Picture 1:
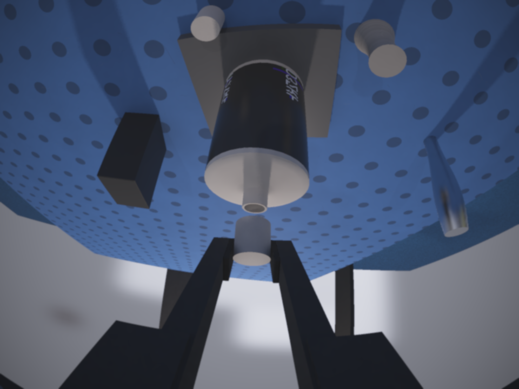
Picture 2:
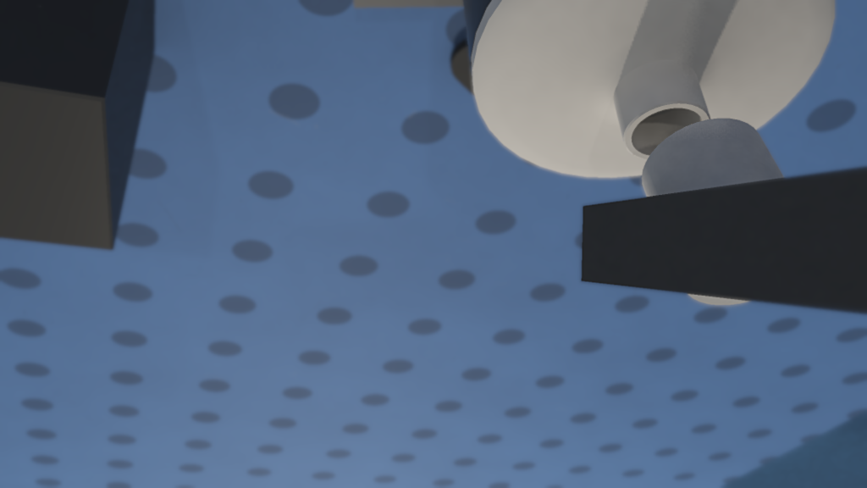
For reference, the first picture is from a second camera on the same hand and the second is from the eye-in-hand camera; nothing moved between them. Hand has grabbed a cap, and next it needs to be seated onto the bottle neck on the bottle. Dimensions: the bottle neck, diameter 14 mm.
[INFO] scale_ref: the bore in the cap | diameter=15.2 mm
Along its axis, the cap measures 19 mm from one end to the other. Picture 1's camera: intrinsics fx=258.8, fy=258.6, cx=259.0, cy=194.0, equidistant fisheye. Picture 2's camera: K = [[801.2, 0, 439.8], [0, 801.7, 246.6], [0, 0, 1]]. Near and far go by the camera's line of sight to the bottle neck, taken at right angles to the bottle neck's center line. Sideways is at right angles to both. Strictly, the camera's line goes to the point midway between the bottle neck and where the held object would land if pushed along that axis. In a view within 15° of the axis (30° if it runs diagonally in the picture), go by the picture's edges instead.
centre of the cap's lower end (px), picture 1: (253,224)
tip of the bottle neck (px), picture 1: (254,208)
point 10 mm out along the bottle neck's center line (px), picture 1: (253,225)
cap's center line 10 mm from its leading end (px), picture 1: (252,241)
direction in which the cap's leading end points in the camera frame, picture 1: [0.03, -0.81, 0.59]
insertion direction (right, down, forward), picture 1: [0.06, -0.88, 0.47]
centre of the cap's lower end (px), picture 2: (701,164)
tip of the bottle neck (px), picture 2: (667,132)
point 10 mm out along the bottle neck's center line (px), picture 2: (680,181)
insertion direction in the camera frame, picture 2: [-0.06, -0.83, 0.56]
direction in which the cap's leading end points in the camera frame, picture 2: [-0.11, -0.74, 0.66]
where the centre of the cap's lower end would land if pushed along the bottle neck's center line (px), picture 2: (683,106)
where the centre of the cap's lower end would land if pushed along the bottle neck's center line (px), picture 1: (254,203)
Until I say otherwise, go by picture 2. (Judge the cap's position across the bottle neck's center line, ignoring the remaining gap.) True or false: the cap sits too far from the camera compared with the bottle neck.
False
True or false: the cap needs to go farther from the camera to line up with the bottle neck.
True
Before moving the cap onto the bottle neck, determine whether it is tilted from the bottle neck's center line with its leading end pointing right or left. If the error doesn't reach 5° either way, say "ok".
left
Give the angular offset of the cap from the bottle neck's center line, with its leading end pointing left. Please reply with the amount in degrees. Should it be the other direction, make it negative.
+6
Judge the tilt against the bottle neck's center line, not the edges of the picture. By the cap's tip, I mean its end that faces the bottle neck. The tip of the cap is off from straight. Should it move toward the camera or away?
toward
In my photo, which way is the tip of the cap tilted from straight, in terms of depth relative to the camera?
Away from the camera
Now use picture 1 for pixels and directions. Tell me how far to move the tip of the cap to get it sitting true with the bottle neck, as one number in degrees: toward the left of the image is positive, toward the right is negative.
-2°
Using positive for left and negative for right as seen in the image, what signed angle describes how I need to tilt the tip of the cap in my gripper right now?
-2°
